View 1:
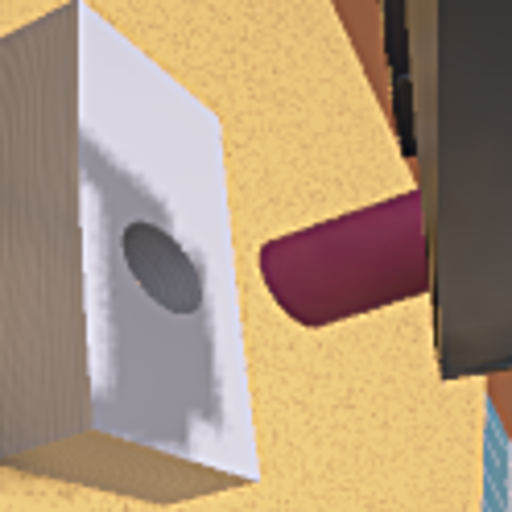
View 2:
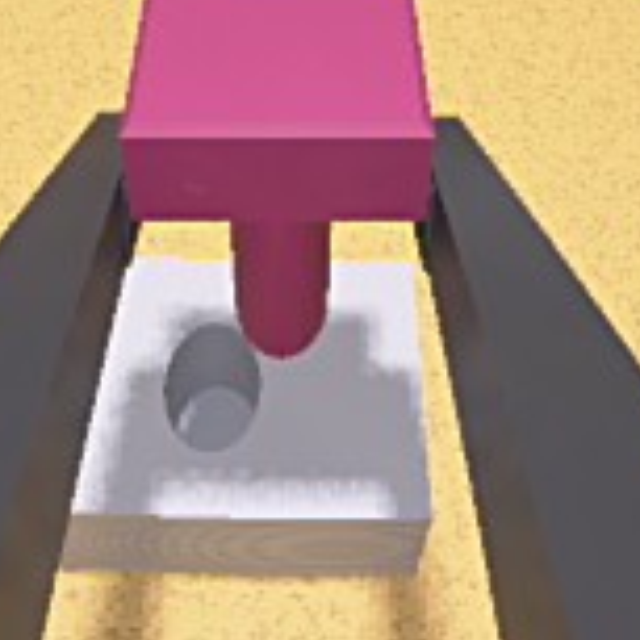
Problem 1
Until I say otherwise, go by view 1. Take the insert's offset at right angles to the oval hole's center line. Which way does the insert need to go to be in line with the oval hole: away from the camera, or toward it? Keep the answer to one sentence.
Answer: It needs to go away from the camera.
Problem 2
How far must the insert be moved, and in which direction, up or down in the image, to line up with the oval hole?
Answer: 9 mm up
